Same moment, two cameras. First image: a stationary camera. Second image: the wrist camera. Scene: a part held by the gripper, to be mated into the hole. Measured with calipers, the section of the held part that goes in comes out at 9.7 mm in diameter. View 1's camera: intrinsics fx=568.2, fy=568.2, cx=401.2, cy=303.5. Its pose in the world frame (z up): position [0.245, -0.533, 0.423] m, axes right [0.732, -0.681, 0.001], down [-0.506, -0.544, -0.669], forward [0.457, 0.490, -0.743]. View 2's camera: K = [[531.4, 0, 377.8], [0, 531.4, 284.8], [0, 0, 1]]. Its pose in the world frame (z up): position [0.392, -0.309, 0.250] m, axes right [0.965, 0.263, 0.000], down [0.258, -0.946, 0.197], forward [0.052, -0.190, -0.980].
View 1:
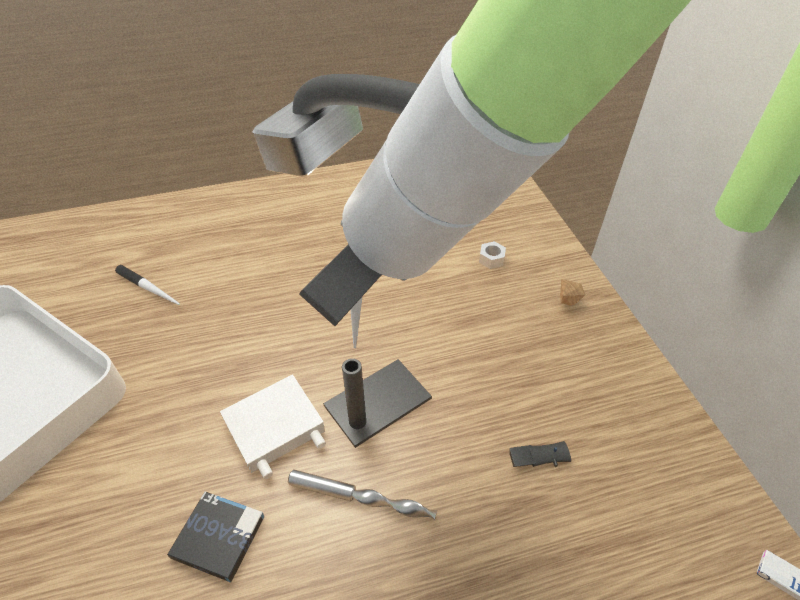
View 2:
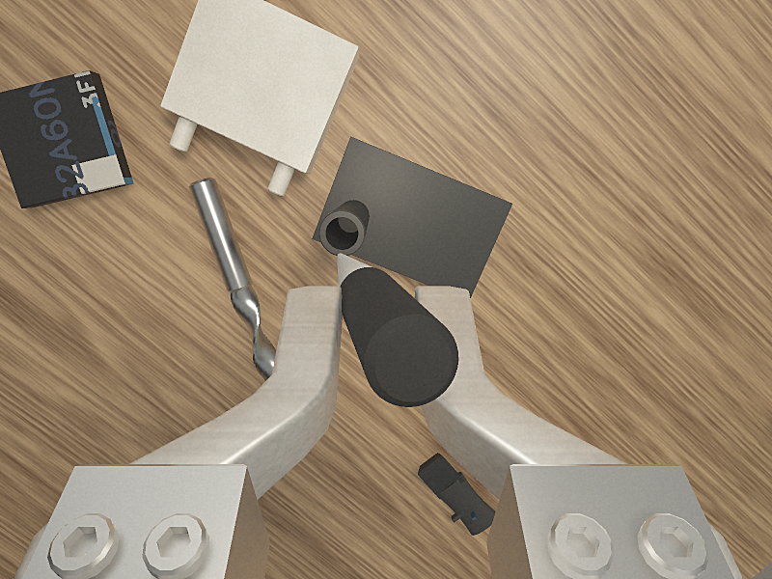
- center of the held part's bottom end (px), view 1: (354, 347)
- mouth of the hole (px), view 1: (351, 366)
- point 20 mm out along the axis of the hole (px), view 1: (349, 349)
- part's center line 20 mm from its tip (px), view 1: (355, 326)
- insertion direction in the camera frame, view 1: [0.00, 0.67, 0.74]
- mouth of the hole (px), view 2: (341, 233)
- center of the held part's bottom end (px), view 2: (340, 256)
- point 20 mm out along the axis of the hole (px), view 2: (337, 240)
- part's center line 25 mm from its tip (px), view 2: (349, 270)
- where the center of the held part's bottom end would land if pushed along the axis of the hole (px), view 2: (345, 245)
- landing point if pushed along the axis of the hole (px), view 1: (356, 367)

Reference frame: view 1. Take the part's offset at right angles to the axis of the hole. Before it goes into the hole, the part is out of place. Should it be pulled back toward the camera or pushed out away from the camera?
Pushed out

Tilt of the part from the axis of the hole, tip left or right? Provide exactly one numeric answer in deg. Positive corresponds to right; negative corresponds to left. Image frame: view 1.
-4.8

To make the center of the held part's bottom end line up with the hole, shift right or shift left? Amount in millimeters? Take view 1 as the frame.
3.7 mm left

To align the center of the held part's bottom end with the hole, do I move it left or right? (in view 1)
left

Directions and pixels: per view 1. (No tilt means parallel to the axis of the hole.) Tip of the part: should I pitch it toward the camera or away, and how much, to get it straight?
Away, 7.5°

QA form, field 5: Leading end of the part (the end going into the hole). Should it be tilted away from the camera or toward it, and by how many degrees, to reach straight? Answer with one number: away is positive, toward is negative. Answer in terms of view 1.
7.5°

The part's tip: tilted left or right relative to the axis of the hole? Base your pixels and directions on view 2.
left

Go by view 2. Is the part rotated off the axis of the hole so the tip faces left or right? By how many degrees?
8.8° left
